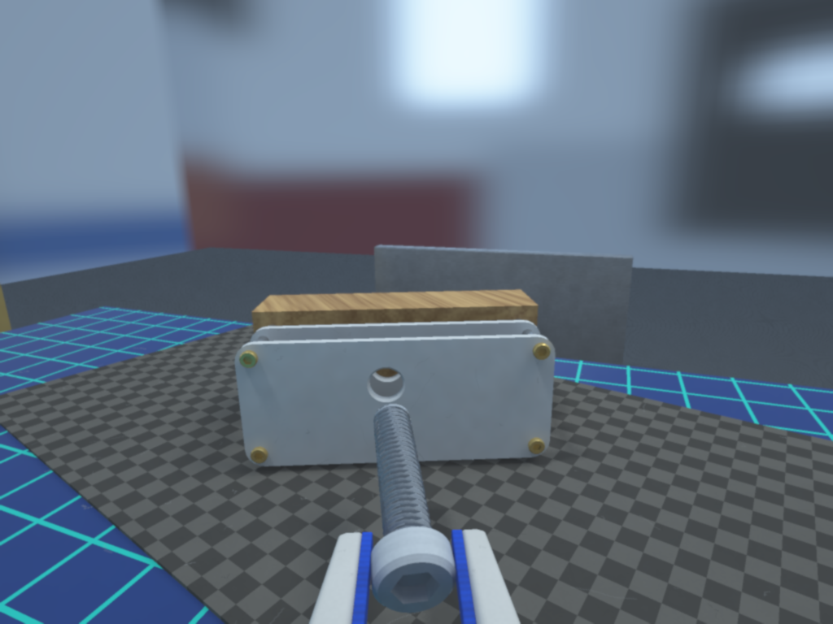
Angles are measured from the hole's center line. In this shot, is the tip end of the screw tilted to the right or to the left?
It's tilted to the left.
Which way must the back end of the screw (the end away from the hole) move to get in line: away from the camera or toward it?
Toward it
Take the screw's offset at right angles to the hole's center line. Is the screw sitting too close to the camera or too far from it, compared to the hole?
Too close
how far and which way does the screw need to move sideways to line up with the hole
2.3 mm left
